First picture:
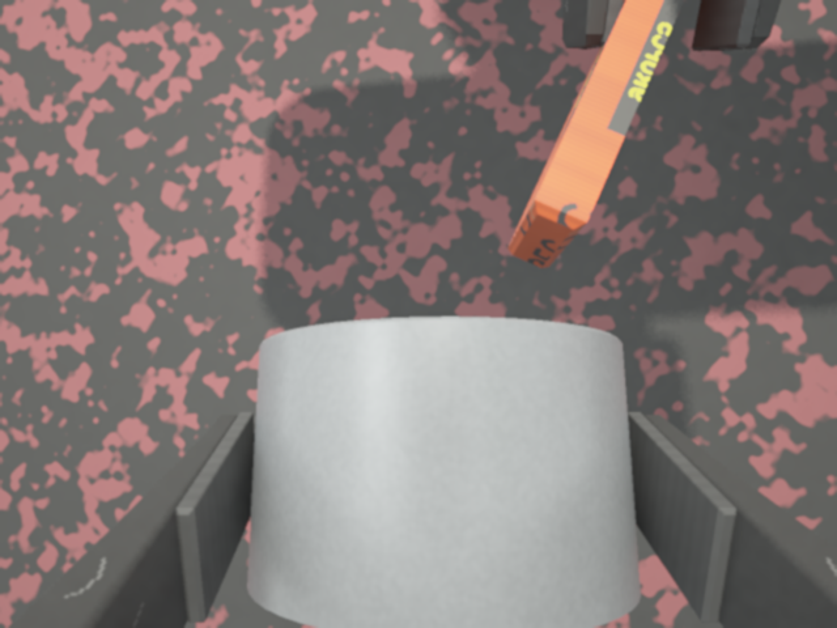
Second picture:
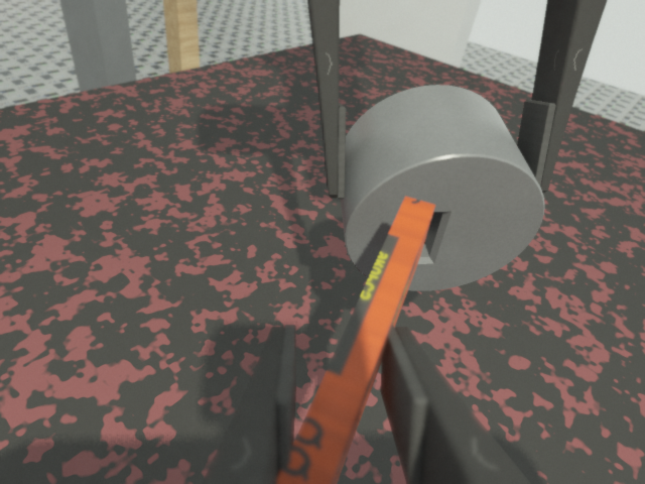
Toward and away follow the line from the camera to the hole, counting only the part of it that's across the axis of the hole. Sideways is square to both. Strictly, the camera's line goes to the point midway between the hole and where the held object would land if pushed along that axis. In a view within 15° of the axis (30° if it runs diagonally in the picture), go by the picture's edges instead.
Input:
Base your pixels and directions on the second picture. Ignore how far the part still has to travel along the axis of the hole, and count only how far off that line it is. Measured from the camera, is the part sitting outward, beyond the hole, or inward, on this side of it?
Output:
Inward

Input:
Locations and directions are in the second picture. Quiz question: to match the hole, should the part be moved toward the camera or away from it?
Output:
Away from it

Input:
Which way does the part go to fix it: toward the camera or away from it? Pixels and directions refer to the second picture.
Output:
Away from the camera, 17.8 mm.

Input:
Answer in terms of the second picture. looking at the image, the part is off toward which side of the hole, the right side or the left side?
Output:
the left side

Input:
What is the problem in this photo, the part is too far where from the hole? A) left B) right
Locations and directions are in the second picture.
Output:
A

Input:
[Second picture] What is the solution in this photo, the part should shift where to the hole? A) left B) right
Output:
B

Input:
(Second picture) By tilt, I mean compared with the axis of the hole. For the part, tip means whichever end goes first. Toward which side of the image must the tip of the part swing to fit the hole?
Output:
Left

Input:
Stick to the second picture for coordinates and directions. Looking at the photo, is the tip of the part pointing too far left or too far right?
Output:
It's pointing too far right.

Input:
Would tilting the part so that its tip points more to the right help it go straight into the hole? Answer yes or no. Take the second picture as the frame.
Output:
no
